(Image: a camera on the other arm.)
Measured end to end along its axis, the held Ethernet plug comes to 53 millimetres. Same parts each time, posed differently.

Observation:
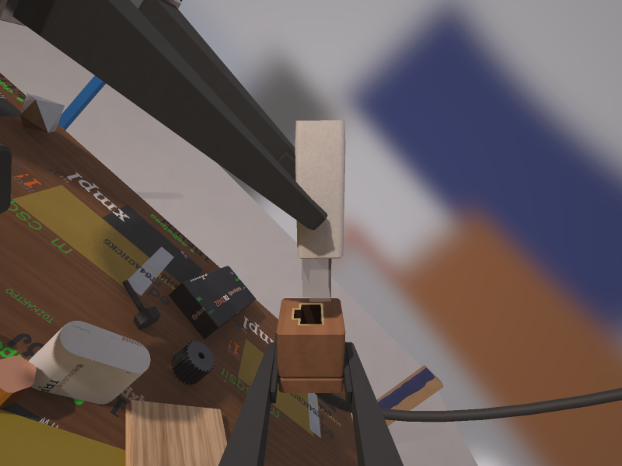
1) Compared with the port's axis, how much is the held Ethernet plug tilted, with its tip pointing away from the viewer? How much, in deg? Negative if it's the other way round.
-2
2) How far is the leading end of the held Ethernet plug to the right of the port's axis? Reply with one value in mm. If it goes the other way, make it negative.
2.8
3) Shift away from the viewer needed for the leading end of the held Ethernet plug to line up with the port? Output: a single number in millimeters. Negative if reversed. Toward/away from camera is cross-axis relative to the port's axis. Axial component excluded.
-0.2
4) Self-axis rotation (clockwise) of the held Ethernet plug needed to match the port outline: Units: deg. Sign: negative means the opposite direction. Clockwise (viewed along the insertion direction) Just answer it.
1
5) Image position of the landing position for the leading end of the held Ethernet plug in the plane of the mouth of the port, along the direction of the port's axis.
(319, 313)

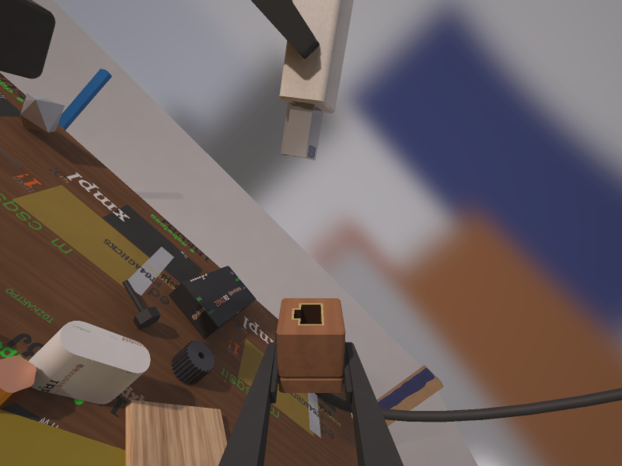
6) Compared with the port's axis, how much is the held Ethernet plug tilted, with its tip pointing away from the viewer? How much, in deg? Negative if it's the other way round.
-7
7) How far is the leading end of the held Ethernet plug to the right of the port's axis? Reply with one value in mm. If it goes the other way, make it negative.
-3.1
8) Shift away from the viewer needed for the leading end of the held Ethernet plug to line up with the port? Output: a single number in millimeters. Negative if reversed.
-7.1
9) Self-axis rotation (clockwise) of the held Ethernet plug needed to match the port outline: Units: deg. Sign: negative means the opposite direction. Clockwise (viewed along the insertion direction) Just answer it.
-16
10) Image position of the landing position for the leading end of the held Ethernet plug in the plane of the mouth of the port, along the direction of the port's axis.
(301, 302)

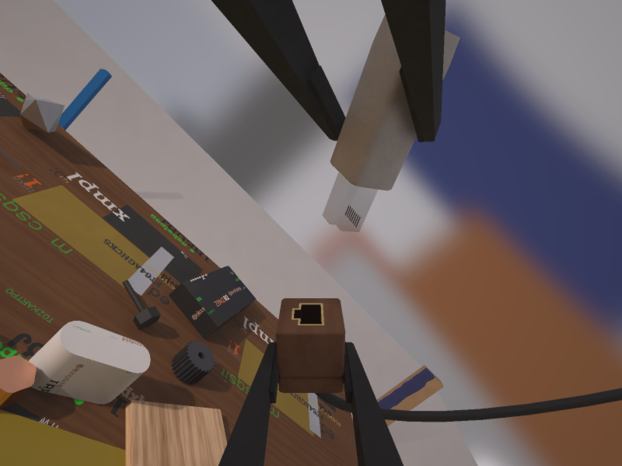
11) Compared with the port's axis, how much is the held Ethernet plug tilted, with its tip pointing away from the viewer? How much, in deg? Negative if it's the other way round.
10
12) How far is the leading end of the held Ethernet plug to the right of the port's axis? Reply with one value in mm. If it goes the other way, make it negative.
9.0
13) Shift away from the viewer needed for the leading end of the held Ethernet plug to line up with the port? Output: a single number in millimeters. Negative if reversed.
-1.0
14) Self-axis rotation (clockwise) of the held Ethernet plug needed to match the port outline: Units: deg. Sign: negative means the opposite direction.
25
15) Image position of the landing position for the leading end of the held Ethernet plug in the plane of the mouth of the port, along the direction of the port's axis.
(338, 313)

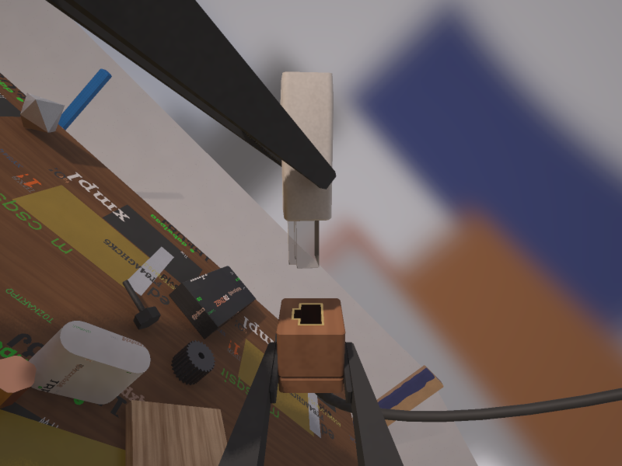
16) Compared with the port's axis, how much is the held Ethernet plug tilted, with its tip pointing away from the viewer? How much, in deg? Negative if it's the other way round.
-3
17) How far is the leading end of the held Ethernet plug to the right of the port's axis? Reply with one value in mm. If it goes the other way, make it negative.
-1.5
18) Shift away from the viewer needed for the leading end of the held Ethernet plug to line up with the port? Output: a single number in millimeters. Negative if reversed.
0.0
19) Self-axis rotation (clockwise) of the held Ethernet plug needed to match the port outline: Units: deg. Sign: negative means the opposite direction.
6
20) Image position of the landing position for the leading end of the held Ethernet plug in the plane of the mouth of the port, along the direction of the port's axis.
(306, 314)
